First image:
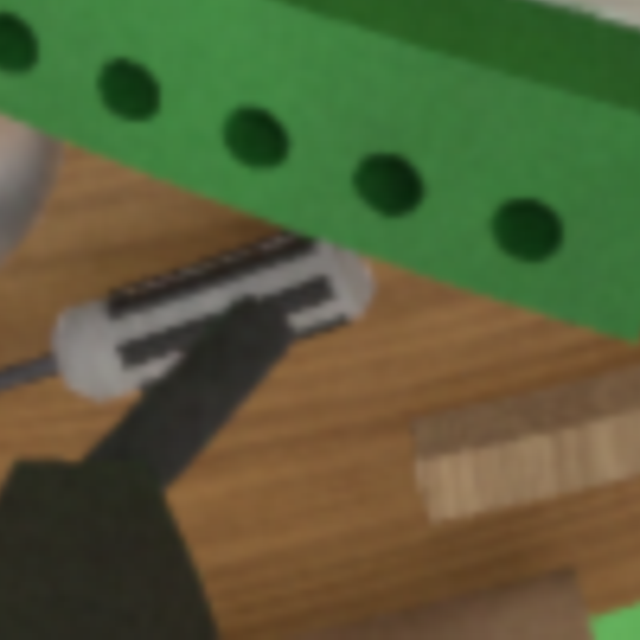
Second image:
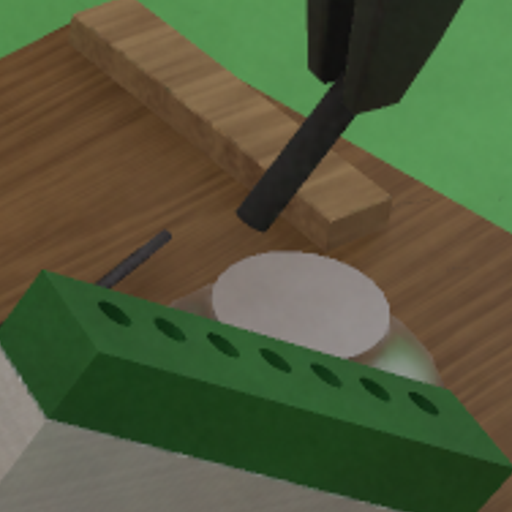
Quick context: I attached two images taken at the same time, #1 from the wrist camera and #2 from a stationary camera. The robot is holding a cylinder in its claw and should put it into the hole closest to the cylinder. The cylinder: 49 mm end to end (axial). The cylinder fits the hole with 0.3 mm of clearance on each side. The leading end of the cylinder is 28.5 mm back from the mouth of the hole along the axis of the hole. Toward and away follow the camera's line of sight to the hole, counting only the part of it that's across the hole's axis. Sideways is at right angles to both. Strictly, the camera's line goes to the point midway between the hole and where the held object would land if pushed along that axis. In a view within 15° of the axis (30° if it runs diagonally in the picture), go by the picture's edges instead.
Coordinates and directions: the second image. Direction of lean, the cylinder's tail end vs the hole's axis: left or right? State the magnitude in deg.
0.0°
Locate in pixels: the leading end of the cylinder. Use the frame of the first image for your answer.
(258, 327)
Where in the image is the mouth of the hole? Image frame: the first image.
(388, 184)
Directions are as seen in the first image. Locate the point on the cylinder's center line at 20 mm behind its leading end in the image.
(158, 437)
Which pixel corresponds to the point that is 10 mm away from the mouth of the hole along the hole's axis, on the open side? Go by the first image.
(352, 228)
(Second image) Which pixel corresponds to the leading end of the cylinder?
(251, 221)
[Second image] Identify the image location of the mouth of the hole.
(169, 329)
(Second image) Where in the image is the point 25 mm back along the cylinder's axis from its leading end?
(325, 124)
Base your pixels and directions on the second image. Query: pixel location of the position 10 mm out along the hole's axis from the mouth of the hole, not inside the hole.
(197, 293)
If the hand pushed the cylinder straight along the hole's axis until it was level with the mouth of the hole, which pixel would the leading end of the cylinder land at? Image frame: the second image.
(170, 325)
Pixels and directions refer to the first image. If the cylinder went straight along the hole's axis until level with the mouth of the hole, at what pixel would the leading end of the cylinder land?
(372, 195)
